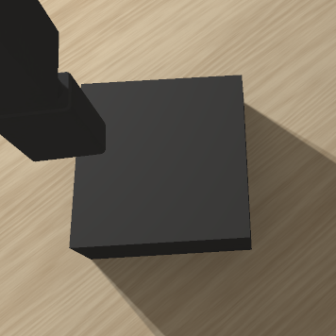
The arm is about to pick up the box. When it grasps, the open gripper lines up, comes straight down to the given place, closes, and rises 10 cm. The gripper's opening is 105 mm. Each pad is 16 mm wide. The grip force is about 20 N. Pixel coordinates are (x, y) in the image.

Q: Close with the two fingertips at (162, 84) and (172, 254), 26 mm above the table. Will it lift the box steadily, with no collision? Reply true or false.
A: true
